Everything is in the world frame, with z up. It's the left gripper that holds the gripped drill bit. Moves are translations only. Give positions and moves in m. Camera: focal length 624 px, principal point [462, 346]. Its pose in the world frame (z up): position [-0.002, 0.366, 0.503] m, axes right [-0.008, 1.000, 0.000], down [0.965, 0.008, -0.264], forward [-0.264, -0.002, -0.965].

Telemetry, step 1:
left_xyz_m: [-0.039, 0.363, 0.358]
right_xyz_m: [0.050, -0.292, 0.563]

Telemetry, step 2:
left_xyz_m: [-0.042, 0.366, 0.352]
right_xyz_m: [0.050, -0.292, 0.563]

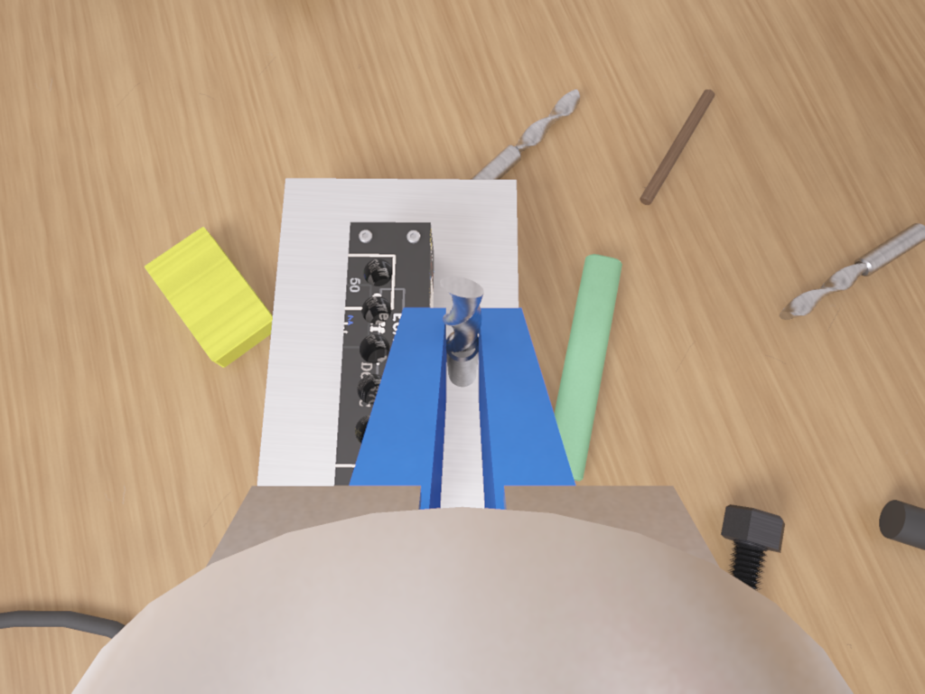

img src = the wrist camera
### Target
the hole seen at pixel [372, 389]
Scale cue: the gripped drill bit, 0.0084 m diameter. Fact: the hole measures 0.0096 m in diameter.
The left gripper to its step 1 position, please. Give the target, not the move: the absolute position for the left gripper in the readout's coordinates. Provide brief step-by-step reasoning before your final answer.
Now at [-0.042, 0.366, 0.352]
Move by [0.003, -0.003, 0.006]
x: -0.042 + 0.003 = -0.039
y: 0.366 - 0.003 = 0.363
z: 0.352 + 0.006 = 0.358
=> [-0.039, 0.363, 0.358]

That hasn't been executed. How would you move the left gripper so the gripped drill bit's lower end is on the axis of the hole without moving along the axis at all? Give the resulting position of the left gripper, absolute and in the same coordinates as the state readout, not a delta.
[-0.039, 0.339, 0.352]

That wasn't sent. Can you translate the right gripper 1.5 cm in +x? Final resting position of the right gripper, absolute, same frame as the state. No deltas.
[0.065, -0.292, 0.563]
